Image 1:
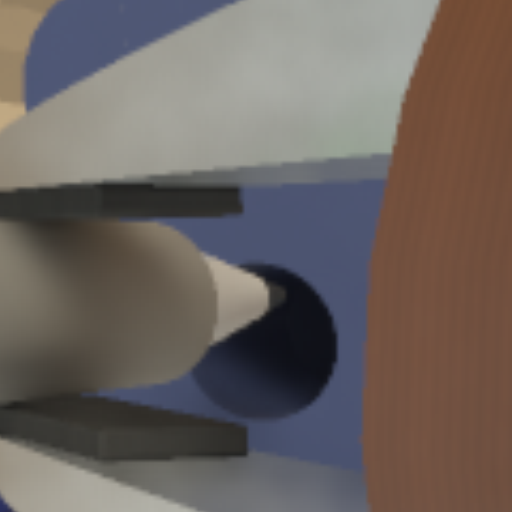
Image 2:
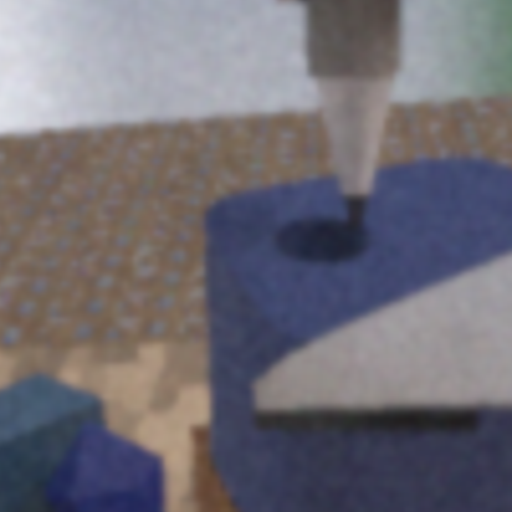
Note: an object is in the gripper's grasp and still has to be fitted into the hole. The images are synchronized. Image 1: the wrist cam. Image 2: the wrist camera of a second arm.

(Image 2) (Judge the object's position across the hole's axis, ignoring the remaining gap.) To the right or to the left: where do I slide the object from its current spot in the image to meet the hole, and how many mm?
To the left, 6.0 mm

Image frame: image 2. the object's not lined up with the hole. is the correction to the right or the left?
to the left

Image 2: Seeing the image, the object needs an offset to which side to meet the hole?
The left

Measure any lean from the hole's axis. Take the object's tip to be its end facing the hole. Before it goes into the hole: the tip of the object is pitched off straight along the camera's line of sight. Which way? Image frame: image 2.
Toward the lens

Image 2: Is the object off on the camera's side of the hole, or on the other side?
the camera's side

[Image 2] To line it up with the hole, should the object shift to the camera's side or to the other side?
the other side

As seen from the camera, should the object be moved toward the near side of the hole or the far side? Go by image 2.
far

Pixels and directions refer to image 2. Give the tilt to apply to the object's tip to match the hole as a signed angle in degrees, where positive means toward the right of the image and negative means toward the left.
-2°

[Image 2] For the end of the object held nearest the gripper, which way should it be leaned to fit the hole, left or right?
right
